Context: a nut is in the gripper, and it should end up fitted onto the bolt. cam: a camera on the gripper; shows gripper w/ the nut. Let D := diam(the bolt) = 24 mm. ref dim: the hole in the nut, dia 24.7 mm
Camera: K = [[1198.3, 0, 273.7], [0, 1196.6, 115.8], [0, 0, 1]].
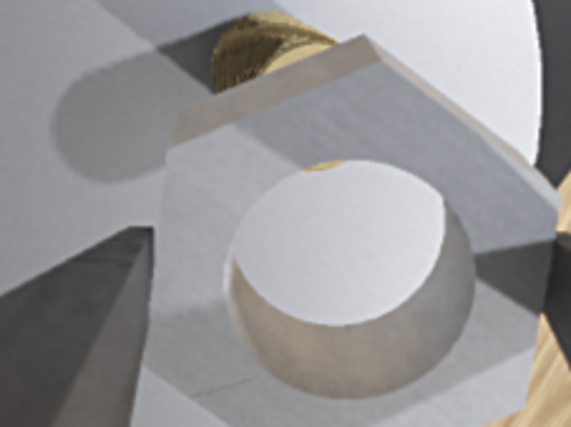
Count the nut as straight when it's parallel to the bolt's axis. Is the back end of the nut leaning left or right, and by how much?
Left, 10°

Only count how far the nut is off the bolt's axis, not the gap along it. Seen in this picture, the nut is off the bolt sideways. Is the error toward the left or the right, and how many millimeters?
Toward the left, 13 mm

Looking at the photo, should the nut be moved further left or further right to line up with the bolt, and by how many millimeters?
Further right, 13 mm

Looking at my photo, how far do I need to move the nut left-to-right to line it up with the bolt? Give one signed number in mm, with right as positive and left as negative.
+13 mm
